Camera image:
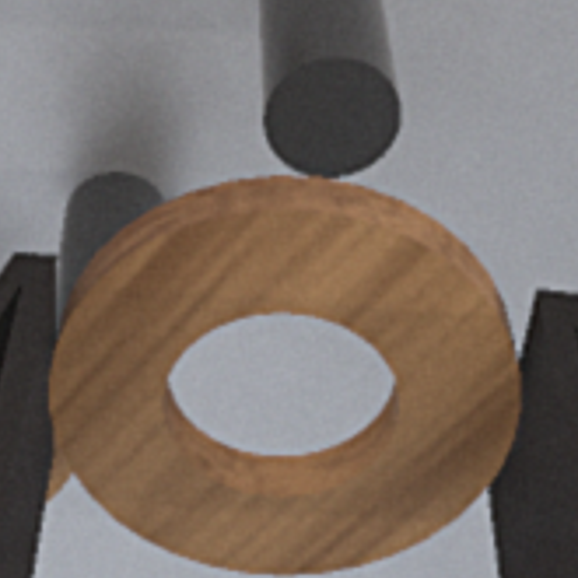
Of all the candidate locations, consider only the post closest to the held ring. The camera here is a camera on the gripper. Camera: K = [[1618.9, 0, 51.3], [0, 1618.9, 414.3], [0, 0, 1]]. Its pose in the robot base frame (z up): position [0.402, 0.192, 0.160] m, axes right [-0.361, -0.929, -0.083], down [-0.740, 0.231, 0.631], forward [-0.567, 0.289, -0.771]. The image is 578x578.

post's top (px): (332, 119)
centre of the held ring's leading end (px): (280, 369)
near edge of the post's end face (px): (328, 57)
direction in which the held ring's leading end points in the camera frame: [0.11, -0.63, 0.77]

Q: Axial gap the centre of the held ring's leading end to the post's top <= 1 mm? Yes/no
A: no
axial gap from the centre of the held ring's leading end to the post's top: 34.6 mm
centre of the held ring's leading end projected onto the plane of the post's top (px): (270, 126)

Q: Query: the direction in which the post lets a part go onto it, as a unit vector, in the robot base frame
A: [0.00, 0.00, -1.00]

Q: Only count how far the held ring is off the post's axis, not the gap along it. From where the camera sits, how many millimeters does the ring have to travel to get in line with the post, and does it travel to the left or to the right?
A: 5.3 mm, to the right

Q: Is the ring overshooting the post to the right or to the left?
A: left

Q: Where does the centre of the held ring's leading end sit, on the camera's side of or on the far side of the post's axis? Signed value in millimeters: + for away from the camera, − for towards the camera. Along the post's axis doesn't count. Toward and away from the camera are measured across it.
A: 0.1

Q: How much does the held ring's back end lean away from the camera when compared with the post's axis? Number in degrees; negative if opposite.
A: 0

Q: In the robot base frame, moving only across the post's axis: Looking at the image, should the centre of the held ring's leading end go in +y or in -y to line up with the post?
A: -y
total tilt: 2 degrees
